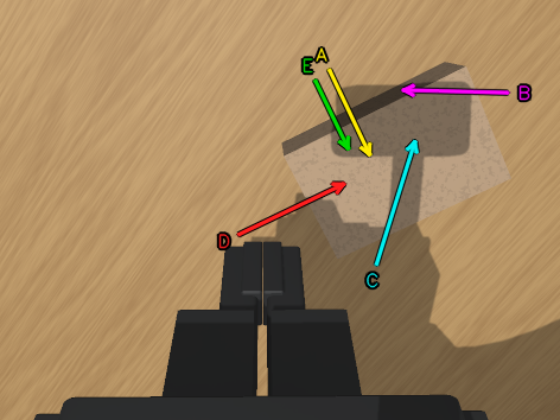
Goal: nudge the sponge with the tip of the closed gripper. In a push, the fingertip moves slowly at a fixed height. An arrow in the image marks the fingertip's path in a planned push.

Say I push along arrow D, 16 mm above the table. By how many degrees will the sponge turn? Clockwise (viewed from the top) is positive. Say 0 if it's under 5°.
0
